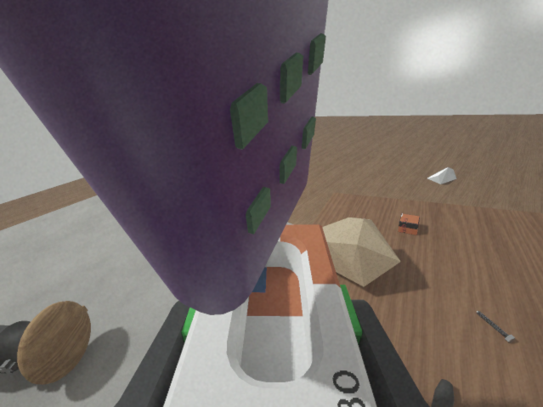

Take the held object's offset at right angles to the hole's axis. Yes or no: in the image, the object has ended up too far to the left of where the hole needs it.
Yes

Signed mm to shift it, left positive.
-5.1 mm

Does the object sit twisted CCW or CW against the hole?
It sits twisted 23.2° CW.

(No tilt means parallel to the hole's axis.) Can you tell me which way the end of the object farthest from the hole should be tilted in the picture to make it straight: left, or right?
Right

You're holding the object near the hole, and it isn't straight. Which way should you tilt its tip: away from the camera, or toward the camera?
toward

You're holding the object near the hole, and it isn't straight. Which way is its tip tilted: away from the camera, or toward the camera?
away

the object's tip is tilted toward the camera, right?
no
